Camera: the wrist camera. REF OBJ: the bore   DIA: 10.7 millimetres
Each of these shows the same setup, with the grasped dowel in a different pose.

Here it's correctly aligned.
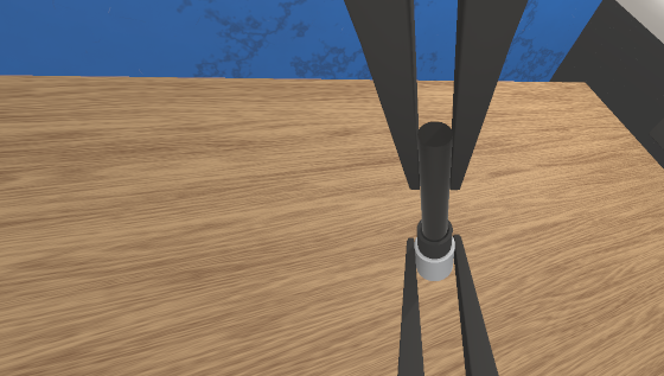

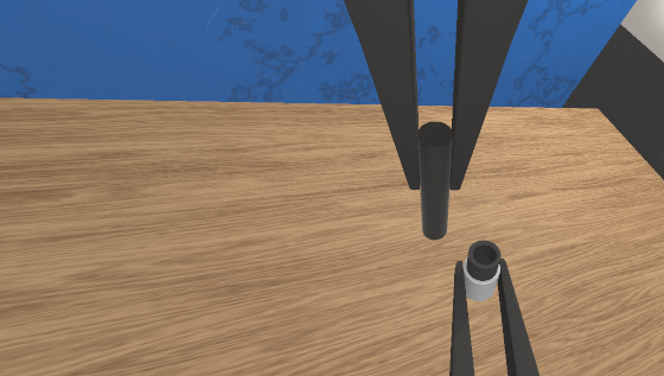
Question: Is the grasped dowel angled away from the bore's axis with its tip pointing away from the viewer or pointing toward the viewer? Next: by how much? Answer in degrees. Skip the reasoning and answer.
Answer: away, 3°
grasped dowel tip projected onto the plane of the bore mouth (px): x=434, y=253

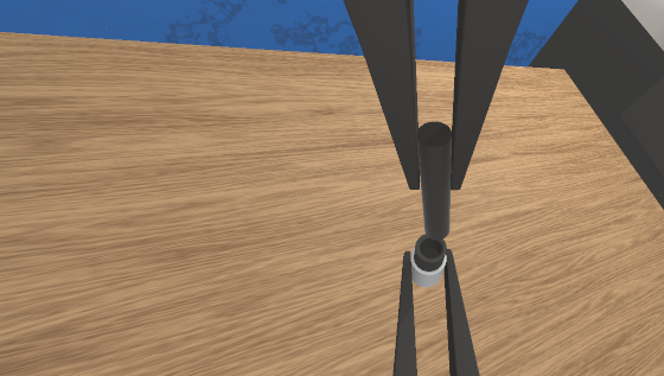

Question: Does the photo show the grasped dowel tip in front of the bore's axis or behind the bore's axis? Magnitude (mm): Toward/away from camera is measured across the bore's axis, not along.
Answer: in front, 2.0 mm

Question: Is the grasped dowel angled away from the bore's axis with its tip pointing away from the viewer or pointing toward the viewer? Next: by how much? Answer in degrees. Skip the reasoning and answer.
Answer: toward, 4°
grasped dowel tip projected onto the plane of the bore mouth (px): x=431, y=251

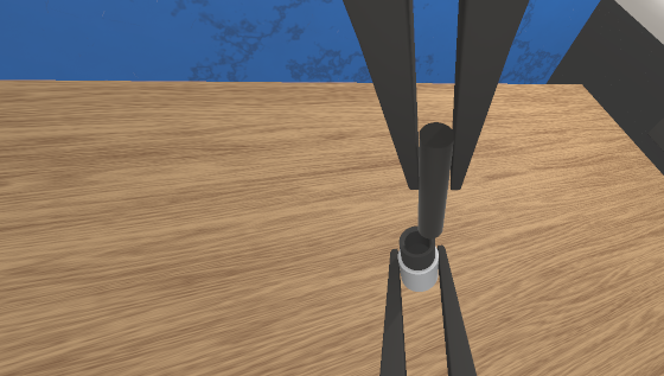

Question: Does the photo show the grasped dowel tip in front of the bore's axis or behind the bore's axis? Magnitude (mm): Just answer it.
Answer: behind, 4.8 mm

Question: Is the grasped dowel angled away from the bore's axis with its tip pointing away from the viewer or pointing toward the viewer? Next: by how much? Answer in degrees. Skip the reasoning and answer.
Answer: away, 1°
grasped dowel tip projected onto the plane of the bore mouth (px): x=430, y=230

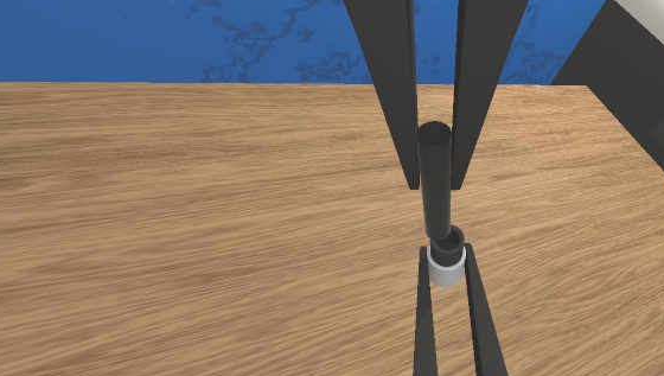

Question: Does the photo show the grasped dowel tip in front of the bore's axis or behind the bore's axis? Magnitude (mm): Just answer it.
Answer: in front, 0.8 mm

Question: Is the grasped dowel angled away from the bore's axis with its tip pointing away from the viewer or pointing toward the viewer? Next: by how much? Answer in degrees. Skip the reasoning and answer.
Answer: 0°
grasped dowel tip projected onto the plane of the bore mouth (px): x=437, y=239

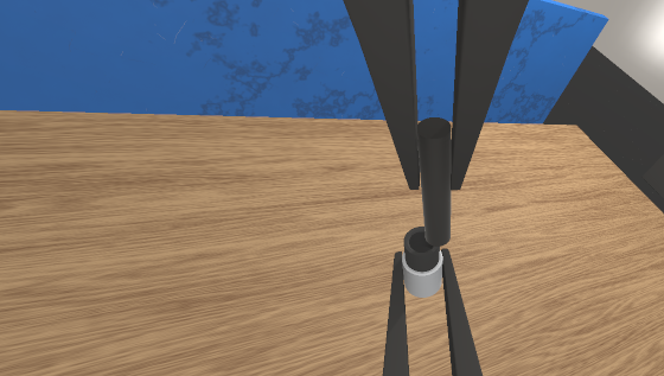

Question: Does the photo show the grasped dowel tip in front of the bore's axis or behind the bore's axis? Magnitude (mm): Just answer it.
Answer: behind, 0.1 mm

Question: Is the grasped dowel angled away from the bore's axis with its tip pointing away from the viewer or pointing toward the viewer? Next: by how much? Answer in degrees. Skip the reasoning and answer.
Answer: 0°
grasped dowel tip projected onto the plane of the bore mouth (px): x=437, y=240

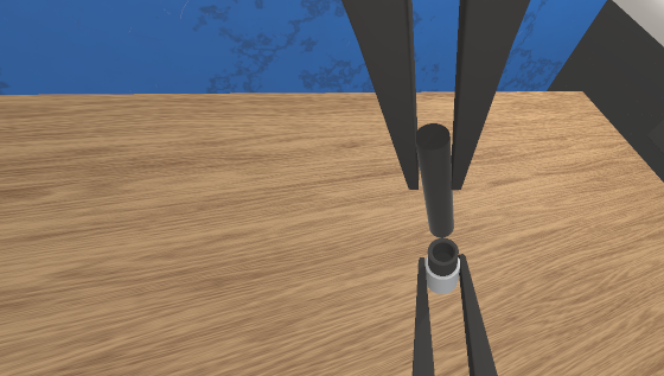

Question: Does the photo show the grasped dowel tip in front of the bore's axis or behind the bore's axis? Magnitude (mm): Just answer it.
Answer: in front, 3.4 mm

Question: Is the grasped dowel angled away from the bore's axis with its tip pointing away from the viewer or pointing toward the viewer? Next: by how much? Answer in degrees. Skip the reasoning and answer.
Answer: away, 2°
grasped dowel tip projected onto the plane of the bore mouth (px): x=440, y=257

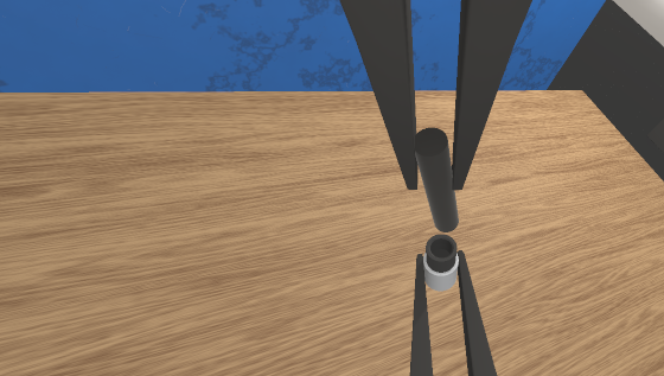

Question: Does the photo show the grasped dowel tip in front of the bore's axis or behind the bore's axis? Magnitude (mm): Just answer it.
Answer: in front, 1.8 mm

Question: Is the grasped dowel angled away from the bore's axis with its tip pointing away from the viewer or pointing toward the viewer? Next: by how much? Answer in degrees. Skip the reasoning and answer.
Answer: away, 7°
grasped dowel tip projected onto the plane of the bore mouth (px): x=444, y=250
